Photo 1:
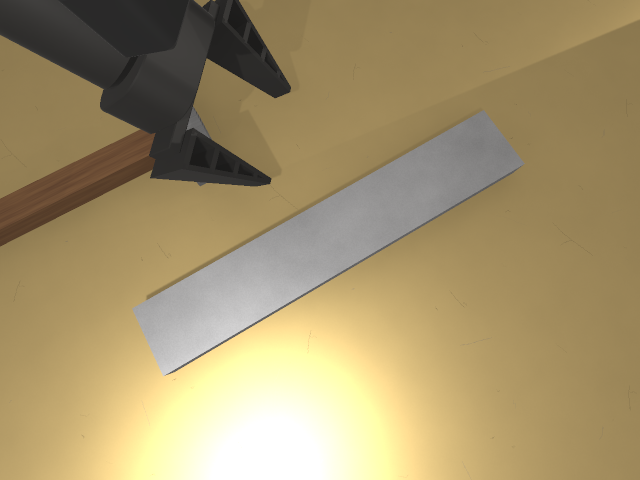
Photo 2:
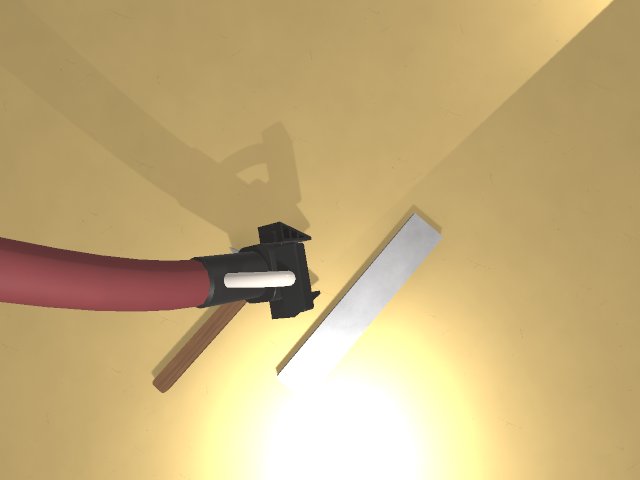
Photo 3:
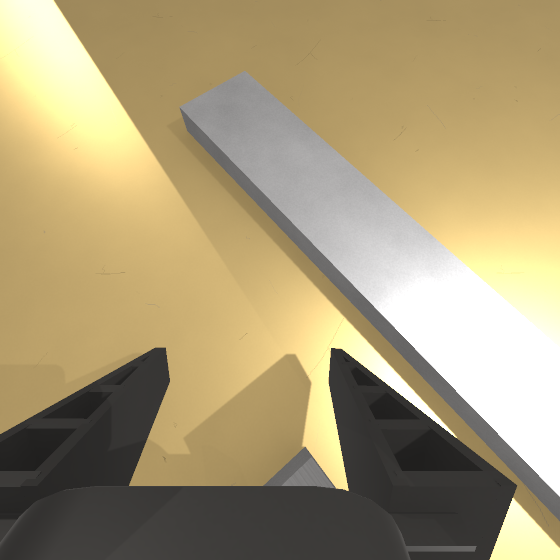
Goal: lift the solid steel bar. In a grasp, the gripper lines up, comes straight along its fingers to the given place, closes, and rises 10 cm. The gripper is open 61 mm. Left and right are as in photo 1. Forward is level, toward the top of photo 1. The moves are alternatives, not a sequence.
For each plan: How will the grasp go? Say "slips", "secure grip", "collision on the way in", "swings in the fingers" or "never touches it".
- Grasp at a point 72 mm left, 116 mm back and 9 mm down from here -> slips
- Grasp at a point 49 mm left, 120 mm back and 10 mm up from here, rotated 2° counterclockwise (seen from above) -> never touches it
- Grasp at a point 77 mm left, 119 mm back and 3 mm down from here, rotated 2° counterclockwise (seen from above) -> slips
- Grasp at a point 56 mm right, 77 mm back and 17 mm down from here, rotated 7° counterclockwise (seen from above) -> collision on the way in
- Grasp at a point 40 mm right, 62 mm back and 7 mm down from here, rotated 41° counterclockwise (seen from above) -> secure grip
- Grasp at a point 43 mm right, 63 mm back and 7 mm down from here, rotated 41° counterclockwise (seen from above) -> secure grip
